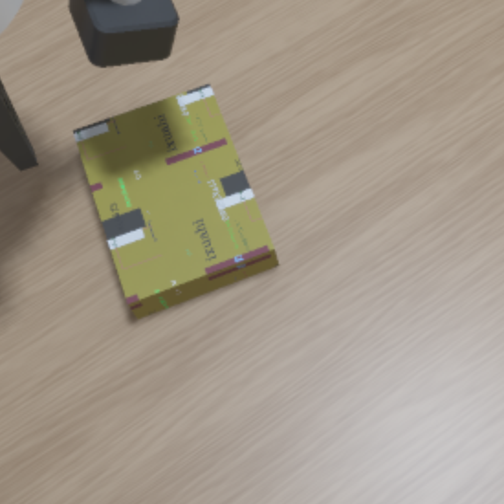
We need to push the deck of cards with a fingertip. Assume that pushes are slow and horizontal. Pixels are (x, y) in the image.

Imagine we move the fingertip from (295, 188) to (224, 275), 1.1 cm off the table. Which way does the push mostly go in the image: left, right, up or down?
down

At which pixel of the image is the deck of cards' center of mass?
(174, 197)

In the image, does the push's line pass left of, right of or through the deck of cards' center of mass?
Right of it

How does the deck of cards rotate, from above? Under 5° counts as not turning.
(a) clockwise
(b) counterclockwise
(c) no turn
a
